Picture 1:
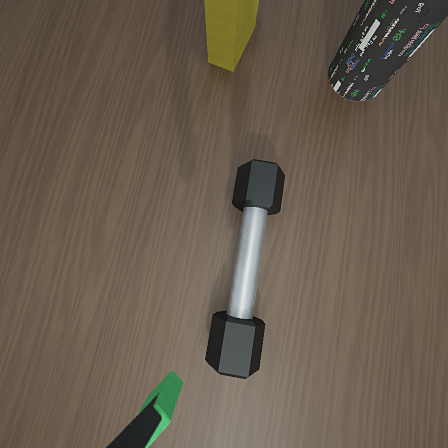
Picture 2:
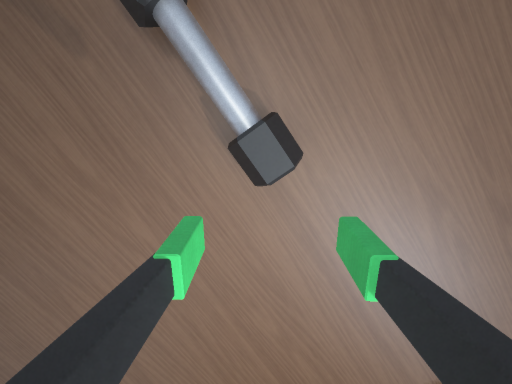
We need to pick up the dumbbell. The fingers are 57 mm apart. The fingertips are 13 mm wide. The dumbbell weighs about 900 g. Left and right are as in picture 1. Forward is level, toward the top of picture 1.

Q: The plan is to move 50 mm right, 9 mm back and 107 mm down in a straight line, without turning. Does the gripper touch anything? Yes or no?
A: Yes
